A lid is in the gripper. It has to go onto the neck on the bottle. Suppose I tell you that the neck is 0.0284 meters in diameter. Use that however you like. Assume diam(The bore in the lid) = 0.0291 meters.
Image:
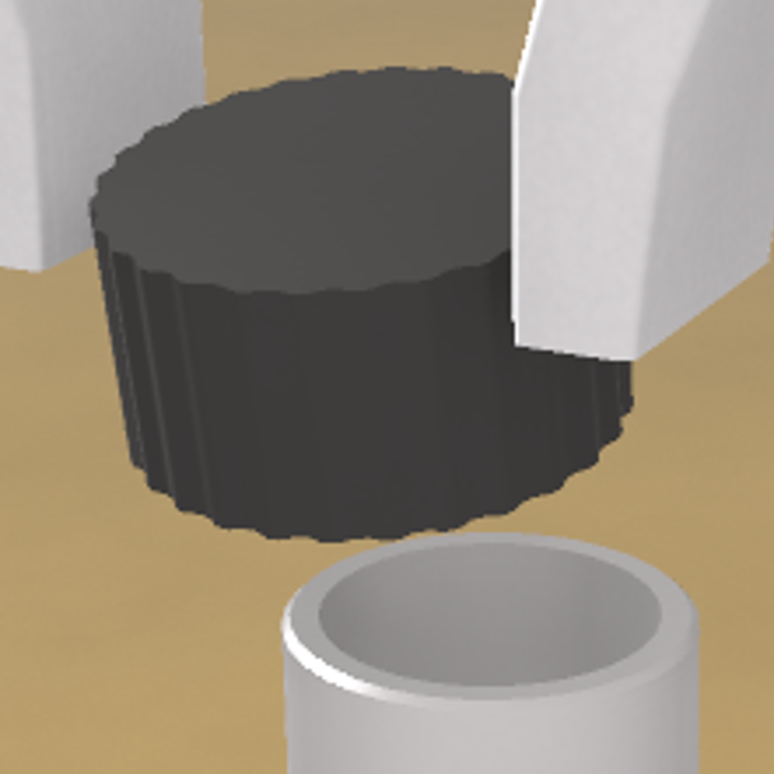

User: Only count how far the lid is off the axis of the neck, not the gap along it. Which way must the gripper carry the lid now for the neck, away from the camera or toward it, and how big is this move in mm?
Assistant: Toward the camera, 1.3 mm.

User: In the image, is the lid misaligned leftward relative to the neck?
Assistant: Yes

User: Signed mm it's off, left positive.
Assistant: 7.2 mm

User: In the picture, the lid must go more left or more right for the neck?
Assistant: More right

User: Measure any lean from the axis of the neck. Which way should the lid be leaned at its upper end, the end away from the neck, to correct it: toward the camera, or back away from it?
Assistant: Back away from it

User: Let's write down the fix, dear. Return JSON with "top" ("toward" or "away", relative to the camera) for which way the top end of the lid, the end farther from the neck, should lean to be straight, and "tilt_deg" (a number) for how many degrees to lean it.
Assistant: {"top": "away", "tilt_deg": 8.7}

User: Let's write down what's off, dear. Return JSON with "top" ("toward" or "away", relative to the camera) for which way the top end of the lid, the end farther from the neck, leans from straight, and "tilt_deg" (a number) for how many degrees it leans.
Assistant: {"top": "toward", "tilt_deg": 8.7}

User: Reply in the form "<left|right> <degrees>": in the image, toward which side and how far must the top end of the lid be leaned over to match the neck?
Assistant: right 4.2

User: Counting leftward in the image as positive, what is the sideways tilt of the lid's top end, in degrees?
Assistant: 4.2°
